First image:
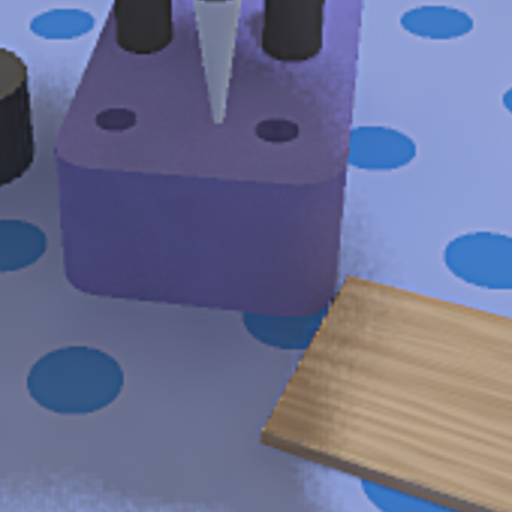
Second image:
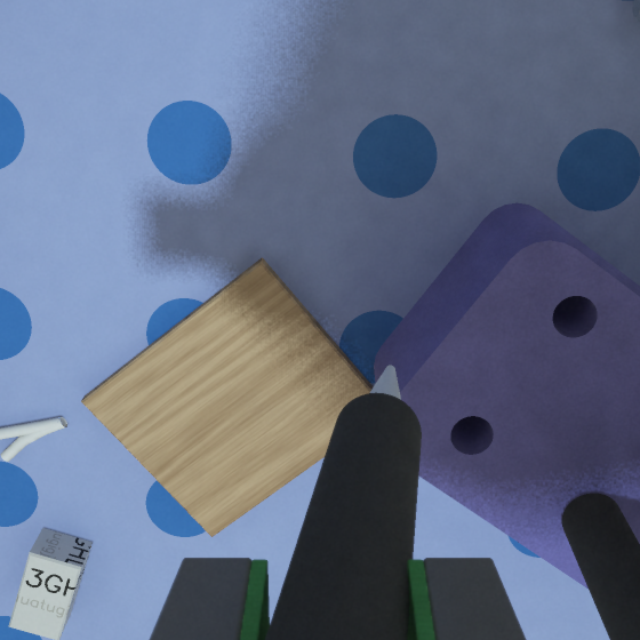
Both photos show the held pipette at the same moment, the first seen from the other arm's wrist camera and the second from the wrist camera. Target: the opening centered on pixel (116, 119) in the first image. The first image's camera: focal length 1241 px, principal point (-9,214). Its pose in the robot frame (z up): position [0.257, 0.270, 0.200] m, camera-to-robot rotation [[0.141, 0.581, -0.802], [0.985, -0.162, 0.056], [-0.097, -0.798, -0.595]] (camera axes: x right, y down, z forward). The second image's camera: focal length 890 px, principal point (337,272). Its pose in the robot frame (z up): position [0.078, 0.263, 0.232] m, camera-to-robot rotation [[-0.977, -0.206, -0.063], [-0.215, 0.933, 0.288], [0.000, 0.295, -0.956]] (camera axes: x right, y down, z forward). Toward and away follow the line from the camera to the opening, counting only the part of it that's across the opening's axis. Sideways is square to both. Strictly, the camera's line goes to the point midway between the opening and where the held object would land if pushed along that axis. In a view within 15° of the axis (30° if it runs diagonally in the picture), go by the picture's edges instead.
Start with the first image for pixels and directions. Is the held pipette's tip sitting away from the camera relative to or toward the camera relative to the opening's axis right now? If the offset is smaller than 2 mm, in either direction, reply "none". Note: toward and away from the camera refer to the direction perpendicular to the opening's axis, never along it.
toward
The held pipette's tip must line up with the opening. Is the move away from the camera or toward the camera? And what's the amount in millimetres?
away, 38 mm
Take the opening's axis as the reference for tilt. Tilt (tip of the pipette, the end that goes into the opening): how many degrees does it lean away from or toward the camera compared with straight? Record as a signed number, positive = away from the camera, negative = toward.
8°
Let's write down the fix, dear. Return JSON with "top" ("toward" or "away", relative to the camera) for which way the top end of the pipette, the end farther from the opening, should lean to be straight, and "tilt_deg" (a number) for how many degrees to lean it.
{"top": "away", "tilt_deg": 8}
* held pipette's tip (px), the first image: (218,120)
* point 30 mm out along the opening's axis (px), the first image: (111,7)
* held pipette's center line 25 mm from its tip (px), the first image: (217,19)
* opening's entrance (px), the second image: (574,316)
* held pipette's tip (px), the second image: (390,369)
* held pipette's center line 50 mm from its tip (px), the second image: (370,472)
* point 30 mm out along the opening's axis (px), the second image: (613,368)
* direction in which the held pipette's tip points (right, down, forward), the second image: [0.12, -0.21, 0.97]
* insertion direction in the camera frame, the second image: [0.00, -0.29, 0.96]
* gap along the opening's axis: 24 mm
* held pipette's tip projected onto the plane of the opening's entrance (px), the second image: (384,329)
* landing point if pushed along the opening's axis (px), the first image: (217,213)
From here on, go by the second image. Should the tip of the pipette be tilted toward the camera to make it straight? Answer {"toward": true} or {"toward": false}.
{"toward": true}
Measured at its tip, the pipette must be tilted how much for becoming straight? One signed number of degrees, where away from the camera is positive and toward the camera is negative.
-7°
